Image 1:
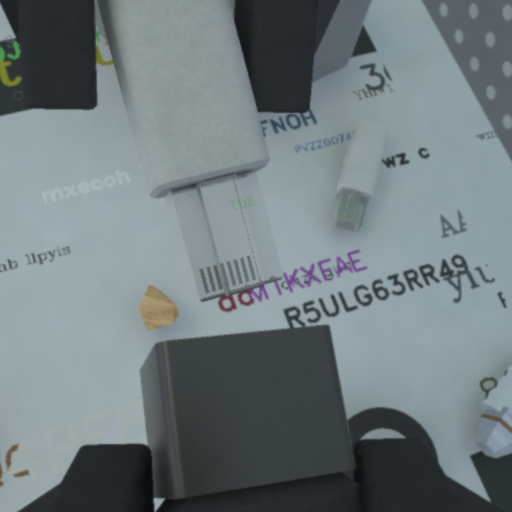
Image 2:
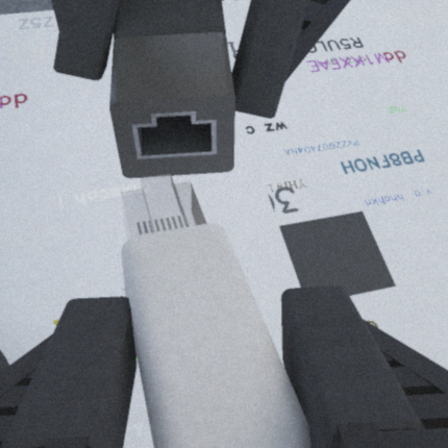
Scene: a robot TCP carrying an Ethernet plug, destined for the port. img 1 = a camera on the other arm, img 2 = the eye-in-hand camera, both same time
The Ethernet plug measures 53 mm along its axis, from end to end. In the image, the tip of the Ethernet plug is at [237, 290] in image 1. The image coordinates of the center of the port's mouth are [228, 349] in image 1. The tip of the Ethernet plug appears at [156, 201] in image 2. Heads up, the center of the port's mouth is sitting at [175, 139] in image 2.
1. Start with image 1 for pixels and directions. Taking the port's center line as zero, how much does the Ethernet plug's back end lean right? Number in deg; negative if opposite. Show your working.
Tip at [237, 290]
30 mm back along its center line: [179, 72]
If it were straight, that would be at [208, 94]
The difference has a component of 24.4 px left
At about 7.14 px/mm, that's 24.4 / 7.14 = 3.4 mm
Its back end leans asin(3.4 / 30) = 7° that way, so its tip points right
Answer: -7

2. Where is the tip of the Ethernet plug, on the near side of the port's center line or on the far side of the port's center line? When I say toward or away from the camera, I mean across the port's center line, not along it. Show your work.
Image 1: tip at [237, 290], port at [228, 349]
Image 2: tip at [156, 201], port at [175, 139]
Let g be the gap along the axis, d the offset away from image 1's camera, and s the offset to the right in image 1
s ≈ 2.2 mm
In image 1 it looks 7.7 mm out along the axis: 0.99 g - 0.16 d = 7.7
In image 2 it looks 10.3 mm out along the axis: 0.75 g + 0.65 d - 0.15 s = 10.3
Solving: g = 8.8 mm, d = 6.2 mm
Answer: Far side

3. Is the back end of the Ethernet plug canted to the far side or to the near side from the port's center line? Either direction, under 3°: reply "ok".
Near side

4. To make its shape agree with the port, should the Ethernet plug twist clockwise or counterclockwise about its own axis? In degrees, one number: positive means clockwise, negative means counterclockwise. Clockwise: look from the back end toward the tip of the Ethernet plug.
-4
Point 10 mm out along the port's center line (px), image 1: [217, 272]
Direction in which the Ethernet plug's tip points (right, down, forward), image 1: [0.25, 0.97, 0.05]
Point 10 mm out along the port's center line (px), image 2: [177, 186]
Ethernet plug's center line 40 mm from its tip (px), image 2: [219, 411]
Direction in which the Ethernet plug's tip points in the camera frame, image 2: [-0.25, -0.50, 0.83]
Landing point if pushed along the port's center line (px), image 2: [156, 161]
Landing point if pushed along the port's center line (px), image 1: [247, 354]

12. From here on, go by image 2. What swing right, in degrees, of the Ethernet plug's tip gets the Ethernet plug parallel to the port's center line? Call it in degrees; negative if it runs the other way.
10

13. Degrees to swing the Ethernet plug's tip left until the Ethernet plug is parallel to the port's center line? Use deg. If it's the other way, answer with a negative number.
-10
